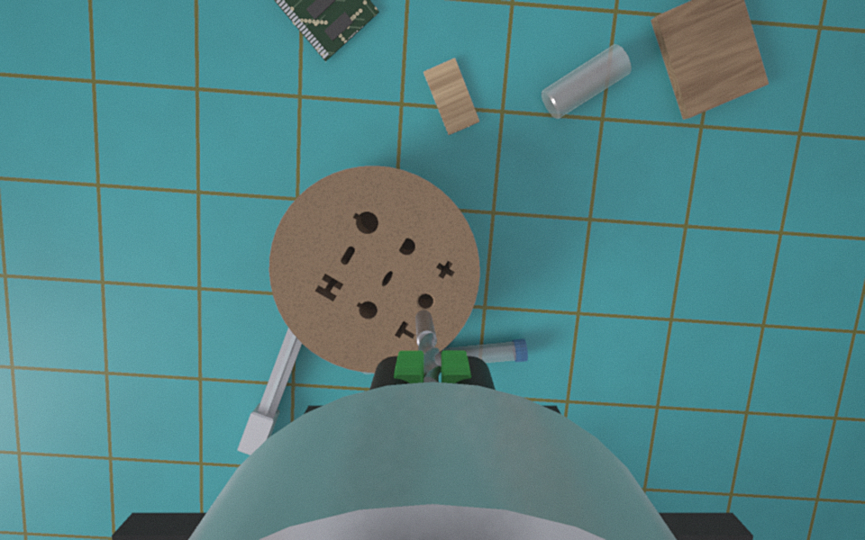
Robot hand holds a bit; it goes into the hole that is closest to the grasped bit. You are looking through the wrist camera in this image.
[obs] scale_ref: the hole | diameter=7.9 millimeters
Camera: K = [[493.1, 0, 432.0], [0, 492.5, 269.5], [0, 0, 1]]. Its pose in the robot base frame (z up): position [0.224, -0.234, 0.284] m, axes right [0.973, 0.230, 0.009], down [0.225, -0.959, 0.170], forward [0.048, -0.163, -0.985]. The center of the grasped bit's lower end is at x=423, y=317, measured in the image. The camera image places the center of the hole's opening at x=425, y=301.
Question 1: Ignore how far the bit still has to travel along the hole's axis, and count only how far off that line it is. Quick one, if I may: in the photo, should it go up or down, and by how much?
Up, 1.3 mm
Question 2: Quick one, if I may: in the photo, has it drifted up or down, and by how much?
Down, 1.3 mm
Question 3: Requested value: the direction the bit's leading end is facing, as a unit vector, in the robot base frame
[-0.04, -0.04, -1.00]
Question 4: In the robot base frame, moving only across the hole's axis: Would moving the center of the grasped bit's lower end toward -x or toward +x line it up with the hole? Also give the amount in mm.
+x, 0.6 mm
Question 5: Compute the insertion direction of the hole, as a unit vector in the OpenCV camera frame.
[-0.01, -0.17, 0.99]
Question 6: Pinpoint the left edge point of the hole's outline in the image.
x=418, y=301
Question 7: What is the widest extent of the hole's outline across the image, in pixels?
16 px
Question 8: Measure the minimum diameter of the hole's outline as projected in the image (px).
15 px
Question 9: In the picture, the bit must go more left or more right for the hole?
More right
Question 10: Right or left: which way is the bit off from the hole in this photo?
It's off to the left.
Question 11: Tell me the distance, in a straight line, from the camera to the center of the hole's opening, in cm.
25.0 cm
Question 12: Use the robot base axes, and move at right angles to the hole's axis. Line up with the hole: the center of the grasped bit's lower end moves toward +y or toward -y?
+y
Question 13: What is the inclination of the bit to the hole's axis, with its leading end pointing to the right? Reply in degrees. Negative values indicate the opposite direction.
-2
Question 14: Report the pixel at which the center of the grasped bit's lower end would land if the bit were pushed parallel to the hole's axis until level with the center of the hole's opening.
x=424, y=304
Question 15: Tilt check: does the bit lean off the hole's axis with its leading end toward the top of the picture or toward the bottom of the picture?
Down
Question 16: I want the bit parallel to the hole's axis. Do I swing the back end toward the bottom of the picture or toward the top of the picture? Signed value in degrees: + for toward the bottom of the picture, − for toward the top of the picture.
2
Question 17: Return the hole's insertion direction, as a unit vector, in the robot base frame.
[0.00, 0.00, -1.00]
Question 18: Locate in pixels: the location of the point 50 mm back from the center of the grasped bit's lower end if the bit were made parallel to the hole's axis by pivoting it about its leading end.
x=422, y=355
